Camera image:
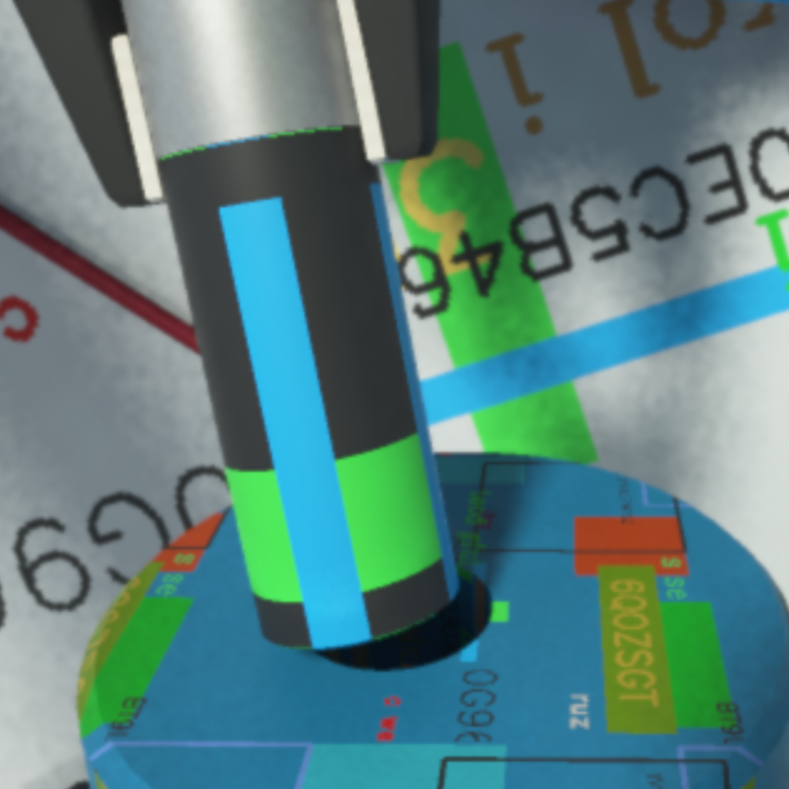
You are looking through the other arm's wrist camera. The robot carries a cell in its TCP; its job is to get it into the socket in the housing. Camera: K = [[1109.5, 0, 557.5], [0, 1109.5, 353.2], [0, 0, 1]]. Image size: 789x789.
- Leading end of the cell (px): (362,608)
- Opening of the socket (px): (395,609)
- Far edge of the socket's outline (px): (391,556)
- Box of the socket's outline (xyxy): [296, 556, 492, 670]
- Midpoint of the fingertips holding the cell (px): (277,181)
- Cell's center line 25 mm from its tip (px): (307,345)
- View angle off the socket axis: 55°
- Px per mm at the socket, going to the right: 10.4
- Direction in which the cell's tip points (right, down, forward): [0.17, 0.97, 0.15]
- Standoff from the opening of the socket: 3.2 mm
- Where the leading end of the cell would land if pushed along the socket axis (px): (364,637)

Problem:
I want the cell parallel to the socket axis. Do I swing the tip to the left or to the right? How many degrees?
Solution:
7° left

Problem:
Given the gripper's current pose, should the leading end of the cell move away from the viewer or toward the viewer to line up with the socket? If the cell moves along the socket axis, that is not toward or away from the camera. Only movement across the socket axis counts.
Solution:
Away

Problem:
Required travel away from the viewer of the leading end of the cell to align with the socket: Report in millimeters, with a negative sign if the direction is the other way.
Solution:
4.1

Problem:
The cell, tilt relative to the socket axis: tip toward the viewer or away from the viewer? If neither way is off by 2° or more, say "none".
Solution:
Toward
